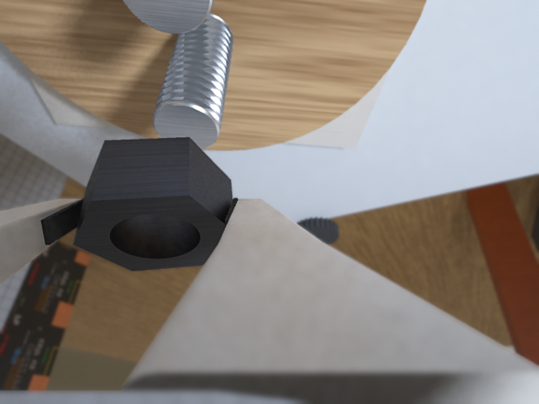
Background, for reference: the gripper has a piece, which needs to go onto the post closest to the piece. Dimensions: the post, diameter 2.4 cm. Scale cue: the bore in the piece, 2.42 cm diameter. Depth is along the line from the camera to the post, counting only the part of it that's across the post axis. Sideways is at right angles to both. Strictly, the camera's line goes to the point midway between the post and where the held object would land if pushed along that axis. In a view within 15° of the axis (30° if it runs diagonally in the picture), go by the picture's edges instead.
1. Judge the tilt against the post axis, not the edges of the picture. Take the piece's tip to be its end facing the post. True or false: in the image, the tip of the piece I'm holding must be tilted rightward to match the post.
True

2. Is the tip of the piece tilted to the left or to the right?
The tip is tilted to the left.

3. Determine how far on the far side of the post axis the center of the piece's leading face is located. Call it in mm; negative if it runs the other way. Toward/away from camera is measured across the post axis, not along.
+1.6

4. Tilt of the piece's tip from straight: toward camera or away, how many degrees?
Away, 6°
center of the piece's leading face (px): [160, 182]
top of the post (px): [186, 129]
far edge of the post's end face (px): [181, 148]
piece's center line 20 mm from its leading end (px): [156, 237]
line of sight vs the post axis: 47 degrees
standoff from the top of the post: 23.3 mm
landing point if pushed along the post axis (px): [174, 129]
